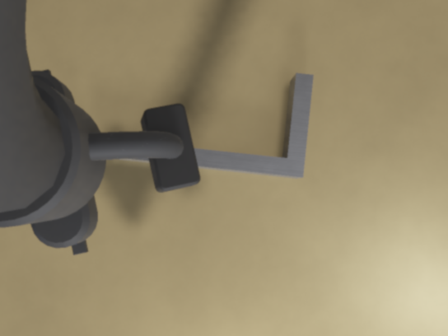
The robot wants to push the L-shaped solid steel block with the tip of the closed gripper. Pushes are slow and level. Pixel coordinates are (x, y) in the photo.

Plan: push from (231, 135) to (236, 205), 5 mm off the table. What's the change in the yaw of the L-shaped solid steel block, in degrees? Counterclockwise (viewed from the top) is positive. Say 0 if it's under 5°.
0
